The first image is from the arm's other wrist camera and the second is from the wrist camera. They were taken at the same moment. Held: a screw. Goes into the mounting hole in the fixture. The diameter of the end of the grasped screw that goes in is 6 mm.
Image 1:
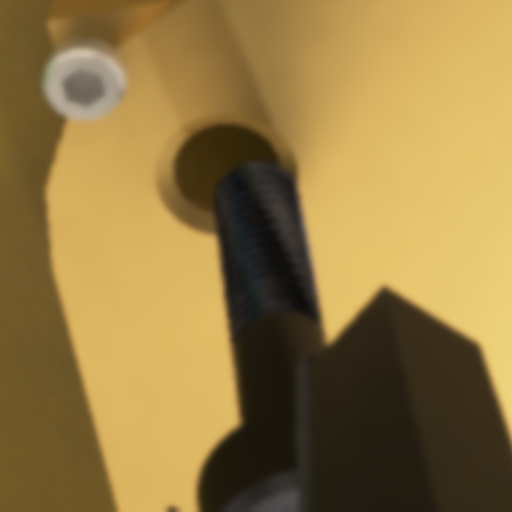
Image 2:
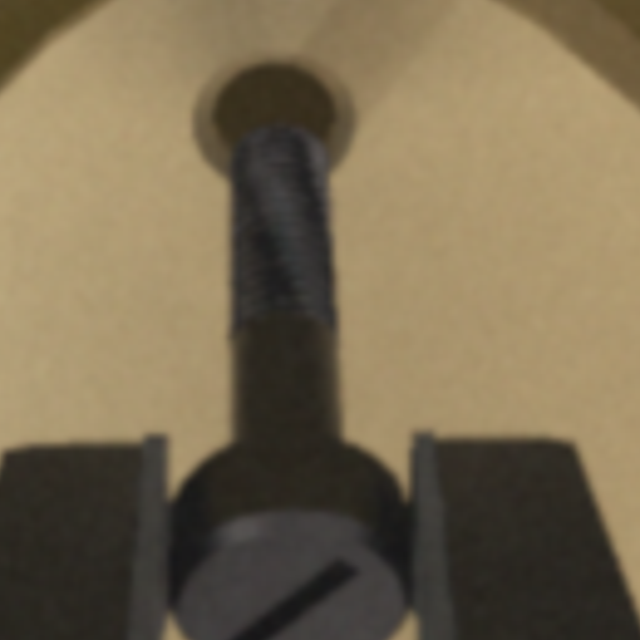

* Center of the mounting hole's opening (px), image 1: (226, 176)
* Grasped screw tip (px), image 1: (255, 194)
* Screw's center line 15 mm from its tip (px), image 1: (280, 358)
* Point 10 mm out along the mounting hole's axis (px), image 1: (222, 272)
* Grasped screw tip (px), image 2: (279, 160)
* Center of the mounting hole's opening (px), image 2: (274, 123)
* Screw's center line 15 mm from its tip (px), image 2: (284, 362)
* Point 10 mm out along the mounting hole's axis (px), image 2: (273, 231)
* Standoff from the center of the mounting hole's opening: 0.5 mm
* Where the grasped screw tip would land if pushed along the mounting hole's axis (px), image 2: (279, 156)
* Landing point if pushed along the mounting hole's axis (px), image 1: (255, 190)
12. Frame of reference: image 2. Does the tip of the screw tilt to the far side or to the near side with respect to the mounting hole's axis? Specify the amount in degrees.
7 degrees to the near side
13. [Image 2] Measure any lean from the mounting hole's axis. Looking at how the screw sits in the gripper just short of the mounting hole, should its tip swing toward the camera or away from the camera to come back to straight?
Its tip should swing 7° away from the camera.
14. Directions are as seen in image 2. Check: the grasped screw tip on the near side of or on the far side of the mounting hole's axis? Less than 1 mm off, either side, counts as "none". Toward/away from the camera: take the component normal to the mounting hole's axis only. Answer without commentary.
Far side
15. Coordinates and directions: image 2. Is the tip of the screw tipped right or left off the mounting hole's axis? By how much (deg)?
1 degree left
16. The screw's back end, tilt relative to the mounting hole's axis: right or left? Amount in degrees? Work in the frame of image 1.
6 degrees right
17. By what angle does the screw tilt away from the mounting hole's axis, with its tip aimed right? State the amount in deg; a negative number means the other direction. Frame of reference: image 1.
-6
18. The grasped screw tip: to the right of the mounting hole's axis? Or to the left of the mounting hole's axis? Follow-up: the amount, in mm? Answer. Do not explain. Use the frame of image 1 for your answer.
2.0 mm right
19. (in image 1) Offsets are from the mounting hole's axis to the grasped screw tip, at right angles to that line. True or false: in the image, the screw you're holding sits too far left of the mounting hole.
False
